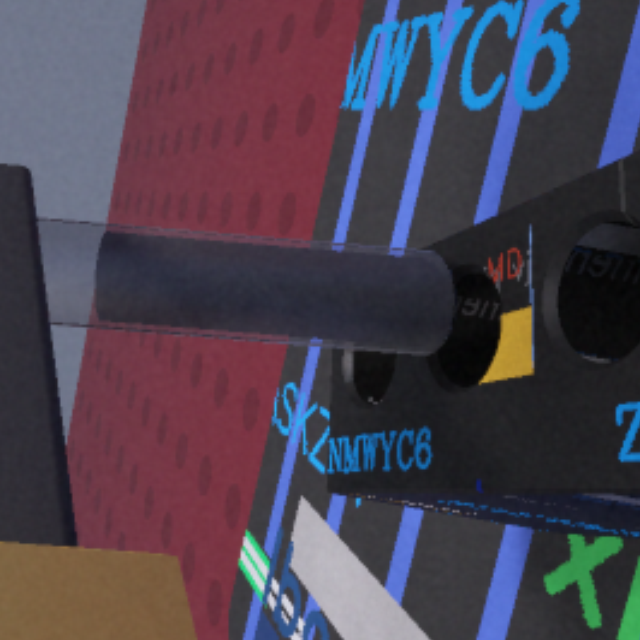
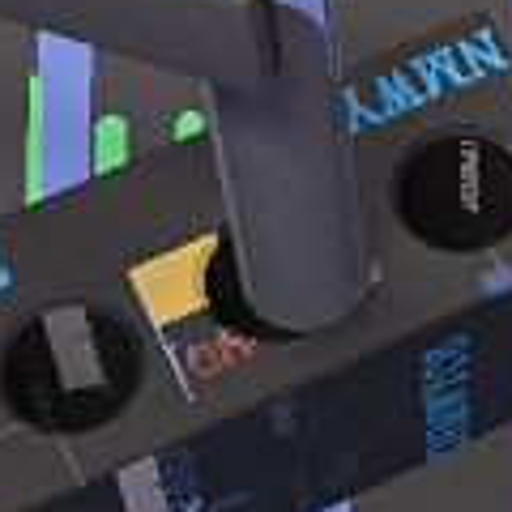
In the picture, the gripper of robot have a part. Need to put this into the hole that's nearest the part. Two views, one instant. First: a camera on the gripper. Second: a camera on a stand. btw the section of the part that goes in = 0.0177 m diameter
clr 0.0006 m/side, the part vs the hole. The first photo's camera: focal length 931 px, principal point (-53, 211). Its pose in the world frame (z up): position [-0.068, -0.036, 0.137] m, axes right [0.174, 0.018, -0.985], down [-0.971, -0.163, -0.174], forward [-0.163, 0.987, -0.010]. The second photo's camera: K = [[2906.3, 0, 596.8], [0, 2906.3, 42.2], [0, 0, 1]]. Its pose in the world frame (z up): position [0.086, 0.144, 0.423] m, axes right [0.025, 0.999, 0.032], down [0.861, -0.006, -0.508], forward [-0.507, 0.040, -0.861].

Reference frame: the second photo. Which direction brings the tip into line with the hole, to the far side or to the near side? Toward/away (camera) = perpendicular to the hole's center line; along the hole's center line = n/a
Far side
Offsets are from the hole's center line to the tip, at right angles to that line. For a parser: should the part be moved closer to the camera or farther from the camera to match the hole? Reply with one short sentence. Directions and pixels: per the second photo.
It should be moved farther from the camera.
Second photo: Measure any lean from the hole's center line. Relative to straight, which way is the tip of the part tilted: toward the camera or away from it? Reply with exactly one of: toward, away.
toward
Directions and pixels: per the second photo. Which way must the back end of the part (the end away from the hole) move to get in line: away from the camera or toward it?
Toward it
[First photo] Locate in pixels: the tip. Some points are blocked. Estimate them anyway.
(429, 303)
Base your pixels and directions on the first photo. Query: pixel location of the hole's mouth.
(460, 328)
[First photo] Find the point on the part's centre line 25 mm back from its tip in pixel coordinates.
(284, 290)
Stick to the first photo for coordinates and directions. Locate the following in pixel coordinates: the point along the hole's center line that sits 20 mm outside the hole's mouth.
(341, 306)
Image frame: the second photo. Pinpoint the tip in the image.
(305, 279)
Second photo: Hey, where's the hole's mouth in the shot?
(269, 275)
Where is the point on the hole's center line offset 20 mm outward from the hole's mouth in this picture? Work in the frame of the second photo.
(260, 210)
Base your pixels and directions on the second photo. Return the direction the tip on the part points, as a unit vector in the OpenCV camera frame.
[0.01, 0.58, 0.81]
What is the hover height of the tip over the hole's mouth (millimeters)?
3.1
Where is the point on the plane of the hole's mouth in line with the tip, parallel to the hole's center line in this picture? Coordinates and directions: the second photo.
(307, 289)
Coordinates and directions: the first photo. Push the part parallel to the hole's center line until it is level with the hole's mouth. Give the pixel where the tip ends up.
(447, 306)
